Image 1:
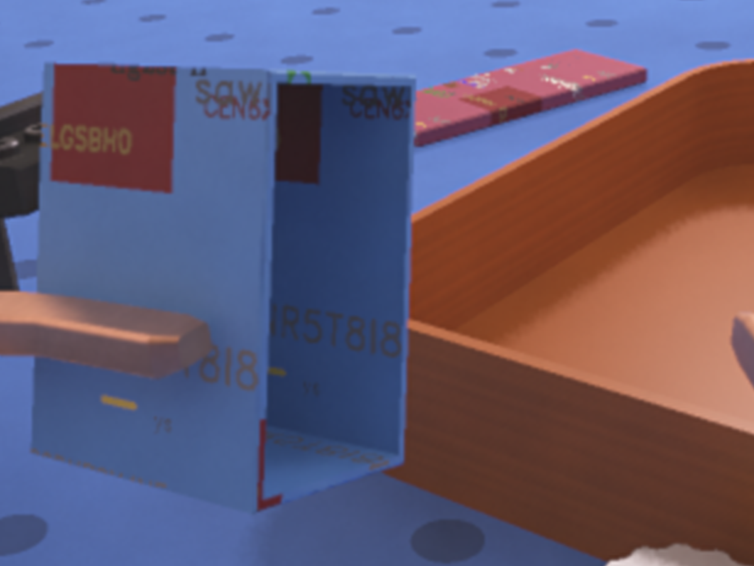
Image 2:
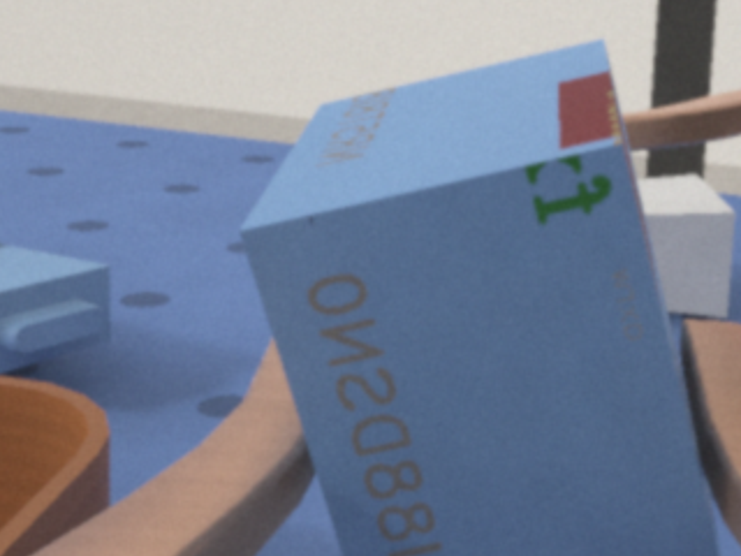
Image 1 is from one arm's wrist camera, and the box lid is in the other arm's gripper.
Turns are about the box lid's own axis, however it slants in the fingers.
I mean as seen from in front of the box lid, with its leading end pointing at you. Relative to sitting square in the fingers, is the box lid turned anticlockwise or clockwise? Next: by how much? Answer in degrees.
clockwise, 17 degrees
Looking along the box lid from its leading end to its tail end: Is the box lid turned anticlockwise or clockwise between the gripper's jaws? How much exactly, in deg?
clockwise, 17 degrees
